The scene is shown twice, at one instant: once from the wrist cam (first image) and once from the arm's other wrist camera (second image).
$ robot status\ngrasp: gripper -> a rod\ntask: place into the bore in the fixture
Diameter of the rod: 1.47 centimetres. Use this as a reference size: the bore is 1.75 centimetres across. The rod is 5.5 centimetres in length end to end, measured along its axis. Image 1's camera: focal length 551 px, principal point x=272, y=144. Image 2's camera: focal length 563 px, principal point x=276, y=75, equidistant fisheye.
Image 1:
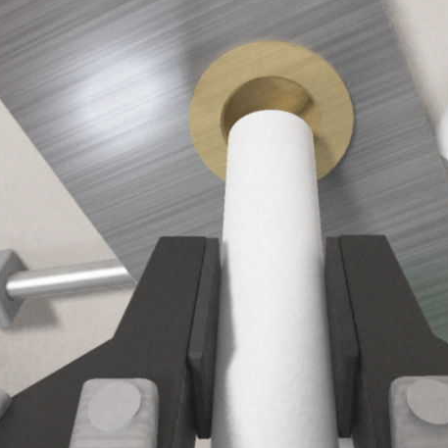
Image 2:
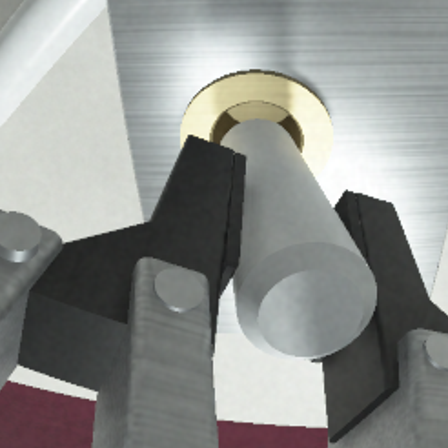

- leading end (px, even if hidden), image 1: x=270, y=132
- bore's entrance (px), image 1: x=271, y=124
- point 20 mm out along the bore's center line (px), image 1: x=271, y=180
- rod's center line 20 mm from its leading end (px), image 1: x=271, y=226
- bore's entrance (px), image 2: x=256, y=142
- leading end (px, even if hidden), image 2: x=256, y=153
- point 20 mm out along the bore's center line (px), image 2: x=253, y=209
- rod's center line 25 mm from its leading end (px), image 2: x=272, y=203
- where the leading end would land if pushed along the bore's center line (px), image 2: x=256, y=142
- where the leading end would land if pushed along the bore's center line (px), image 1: x=270, y=123
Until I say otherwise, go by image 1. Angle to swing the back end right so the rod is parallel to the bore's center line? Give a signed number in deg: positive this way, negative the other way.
-0.3
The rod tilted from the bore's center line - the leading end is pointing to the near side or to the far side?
near side
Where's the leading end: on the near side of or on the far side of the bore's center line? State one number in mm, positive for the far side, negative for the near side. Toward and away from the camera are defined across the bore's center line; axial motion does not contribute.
0
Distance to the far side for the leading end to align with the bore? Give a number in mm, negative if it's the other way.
0
